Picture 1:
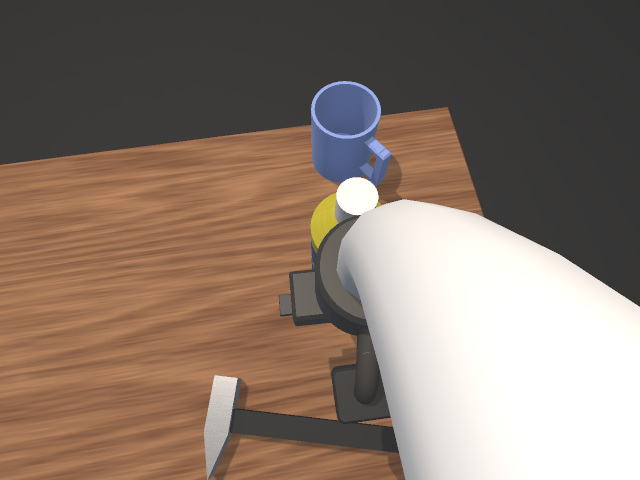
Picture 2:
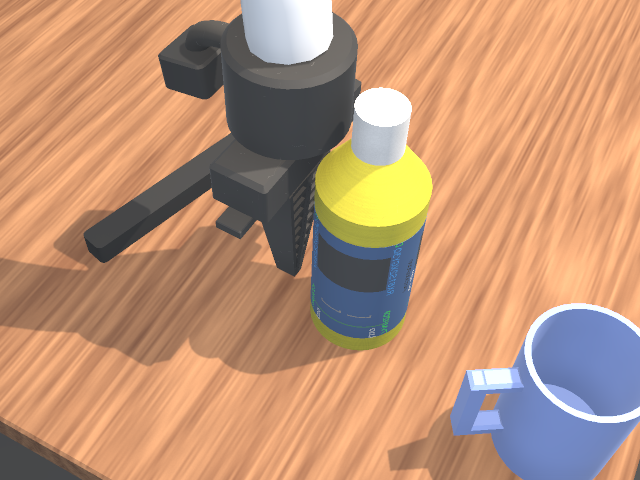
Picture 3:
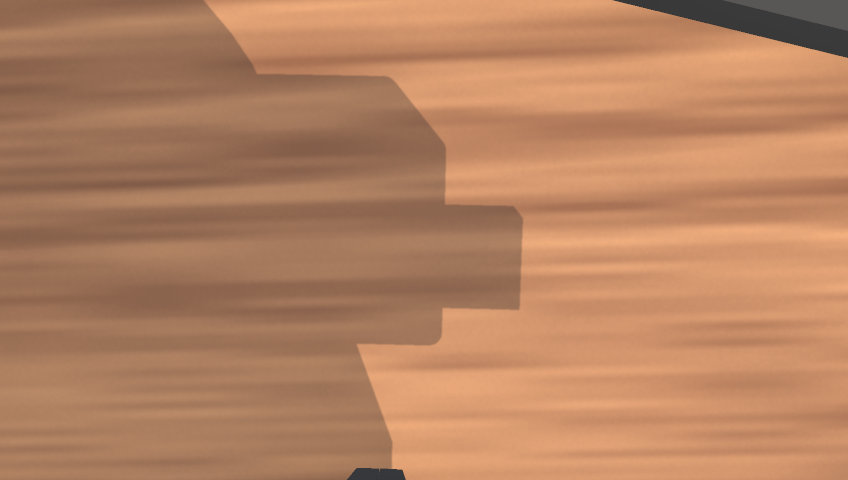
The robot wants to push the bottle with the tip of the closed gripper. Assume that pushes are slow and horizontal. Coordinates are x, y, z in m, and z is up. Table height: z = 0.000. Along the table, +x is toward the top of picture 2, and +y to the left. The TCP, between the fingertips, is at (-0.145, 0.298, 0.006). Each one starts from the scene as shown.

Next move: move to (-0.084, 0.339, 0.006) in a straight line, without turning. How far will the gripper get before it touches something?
All the way

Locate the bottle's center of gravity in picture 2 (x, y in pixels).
(366, 240)

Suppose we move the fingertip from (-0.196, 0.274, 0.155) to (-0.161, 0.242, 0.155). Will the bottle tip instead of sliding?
Yes.

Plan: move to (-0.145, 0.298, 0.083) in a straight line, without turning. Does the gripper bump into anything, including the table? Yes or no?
No

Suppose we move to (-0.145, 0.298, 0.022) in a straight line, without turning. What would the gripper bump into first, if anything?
Nothing
